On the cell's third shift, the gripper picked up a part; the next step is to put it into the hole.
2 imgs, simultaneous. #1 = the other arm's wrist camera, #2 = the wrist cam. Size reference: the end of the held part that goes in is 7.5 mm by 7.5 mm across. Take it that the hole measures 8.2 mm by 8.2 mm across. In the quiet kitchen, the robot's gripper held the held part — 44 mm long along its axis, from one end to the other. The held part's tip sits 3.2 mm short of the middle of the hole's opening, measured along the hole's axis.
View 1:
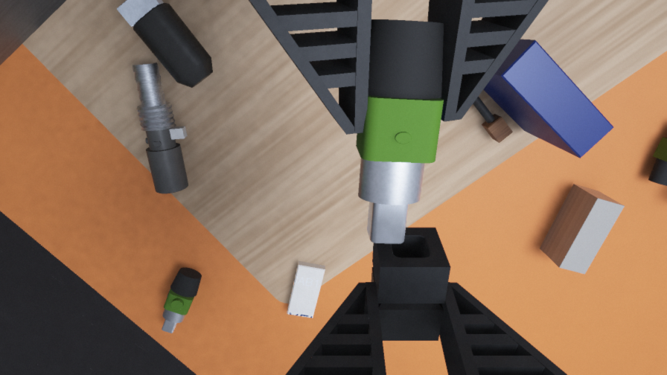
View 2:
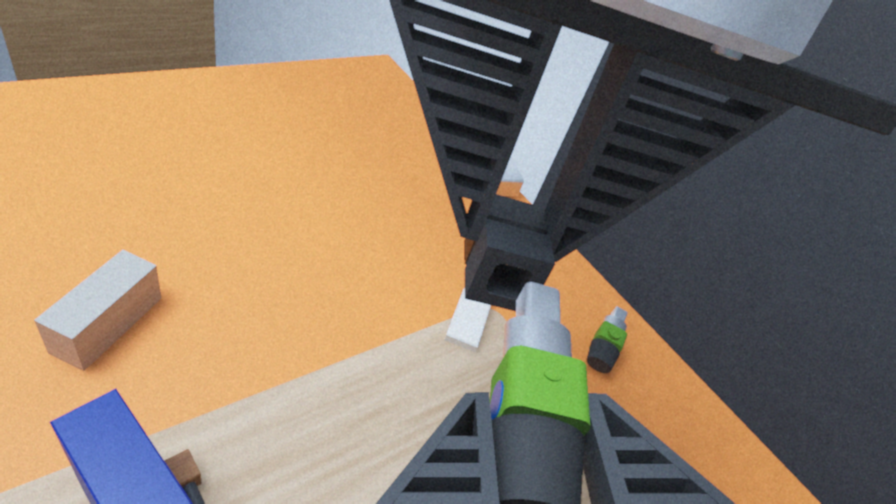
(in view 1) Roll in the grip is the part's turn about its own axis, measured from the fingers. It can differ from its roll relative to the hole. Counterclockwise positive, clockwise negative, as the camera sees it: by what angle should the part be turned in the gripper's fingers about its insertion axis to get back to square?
13°
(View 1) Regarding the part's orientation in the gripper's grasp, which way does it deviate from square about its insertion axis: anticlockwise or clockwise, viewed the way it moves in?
Clockwise
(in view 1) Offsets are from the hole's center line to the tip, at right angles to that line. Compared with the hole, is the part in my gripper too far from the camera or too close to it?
It's too close to the camera.
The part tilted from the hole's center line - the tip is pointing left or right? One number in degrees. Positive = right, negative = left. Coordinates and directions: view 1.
-1
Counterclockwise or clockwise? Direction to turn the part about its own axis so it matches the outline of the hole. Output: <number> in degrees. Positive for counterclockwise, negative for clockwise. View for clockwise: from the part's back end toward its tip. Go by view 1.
-2
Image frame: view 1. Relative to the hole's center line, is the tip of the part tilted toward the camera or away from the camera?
toward
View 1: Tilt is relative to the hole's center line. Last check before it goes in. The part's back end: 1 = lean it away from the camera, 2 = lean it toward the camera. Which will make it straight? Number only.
2
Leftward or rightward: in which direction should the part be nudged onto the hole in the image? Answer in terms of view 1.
Rightward
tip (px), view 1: (384, 236)
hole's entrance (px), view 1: (409, 245)
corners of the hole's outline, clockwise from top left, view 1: (389, 235), (424, 235), (431, 257), (394, 257)
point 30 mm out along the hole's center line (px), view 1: (423, 119)
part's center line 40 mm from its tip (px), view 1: (404, 45)
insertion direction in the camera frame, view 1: [0.00, 0.88, 0.48]
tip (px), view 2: (537, 296)
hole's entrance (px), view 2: (508, 282)
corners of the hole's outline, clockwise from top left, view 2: (497, 262), (534, 272), (519, 300), (484, 291)
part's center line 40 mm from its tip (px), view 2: (536, 485)
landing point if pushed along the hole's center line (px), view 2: (536, 285)
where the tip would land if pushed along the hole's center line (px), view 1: (384, 248)
